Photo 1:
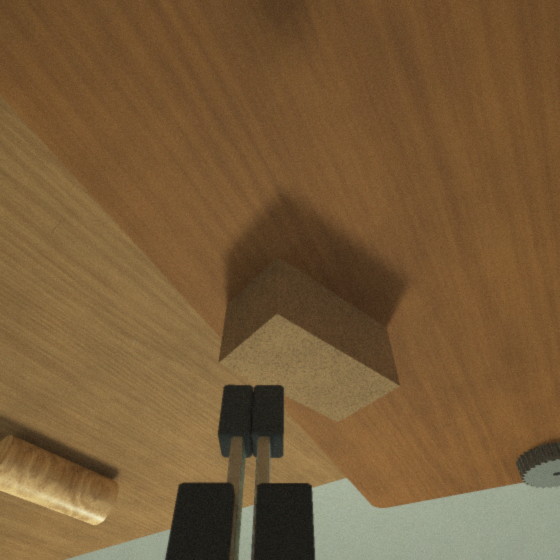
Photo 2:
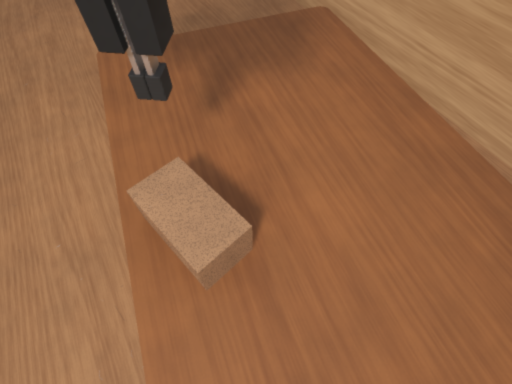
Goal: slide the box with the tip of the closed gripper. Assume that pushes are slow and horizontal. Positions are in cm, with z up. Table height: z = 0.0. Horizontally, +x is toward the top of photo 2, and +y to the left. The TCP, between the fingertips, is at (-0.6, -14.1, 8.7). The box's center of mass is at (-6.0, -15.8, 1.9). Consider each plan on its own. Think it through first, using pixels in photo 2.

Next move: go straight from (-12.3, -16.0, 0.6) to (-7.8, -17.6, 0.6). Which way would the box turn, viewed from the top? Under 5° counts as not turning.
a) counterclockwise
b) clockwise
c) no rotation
Center of mass: (192, 221)
Path: (186, 319) to (218, 252)
Looking along the push, its line passes 2.3 cm right of the center of mass.
Pushing on the right turns it counterclockwise.
Answer: a

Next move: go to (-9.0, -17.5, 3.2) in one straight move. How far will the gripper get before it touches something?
Path of the gripper's tip: (155, 92) to (210, 254)
Height above the table: 8.7 cm to 3.2 cm
After 9.4 cm, a finger hits the box at (204, 246).
Answer: About 9.4 cm

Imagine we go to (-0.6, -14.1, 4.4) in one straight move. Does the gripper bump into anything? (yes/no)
Path of the gripper's tip: (155, 92) to (172, 140)
Height above the table: 8.7 cm to 4.4 cm
Nothing is in the way.
Answer: no
